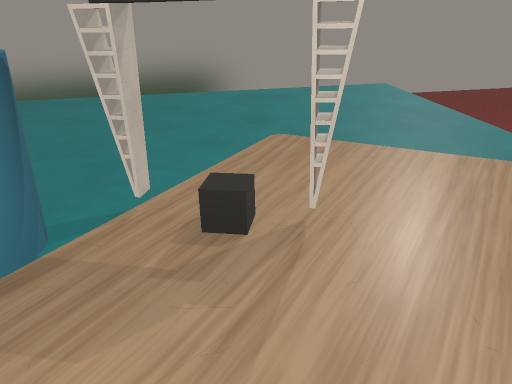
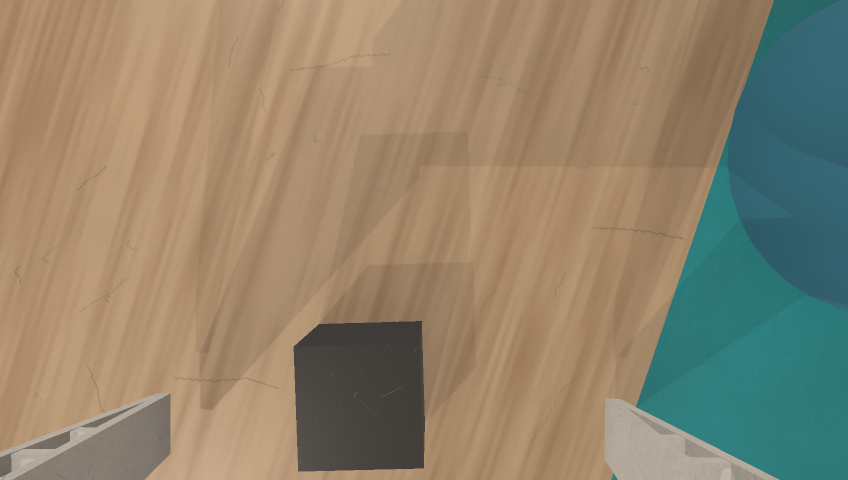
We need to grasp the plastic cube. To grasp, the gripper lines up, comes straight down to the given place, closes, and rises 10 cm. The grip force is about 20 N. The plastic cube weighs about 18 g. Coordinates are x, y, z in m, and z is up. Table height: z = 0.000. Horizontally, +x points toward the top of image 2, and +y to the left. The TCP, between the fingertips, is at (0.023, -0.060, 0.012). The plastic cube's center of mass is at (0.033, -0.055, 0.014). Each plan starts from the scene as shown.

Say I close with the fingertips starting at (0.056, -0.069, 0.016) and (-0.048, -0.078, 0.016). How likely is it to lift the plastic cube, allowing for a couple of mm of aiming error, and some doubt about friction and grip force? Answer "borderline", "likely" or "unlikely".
unlikely

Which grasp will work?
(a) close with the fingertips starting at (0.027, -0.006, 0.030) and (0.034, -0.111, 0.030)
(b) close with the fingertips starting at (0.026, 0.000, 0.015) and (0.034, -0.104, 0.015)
(b)

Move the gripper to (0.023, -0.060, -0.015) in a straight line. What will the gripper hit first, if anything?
The table

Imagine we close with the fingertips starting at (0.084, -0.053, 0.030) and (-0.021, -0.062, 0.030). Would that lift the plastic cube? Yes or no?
No

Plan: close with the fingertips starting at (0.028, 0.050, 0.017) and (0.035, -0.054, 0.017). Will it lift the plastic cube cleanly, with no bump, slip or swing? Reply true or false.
false

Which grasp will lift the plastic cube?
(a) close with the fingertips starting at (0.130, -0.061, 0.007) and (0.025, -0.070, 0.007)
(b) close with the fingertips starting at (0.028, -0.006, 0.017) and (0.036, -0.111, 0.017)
(b)

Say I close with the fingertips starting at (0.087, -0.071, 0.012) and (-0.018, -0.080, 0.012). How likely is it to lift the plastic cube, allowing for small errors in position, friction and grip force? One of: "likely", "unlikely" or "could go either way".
could go either way
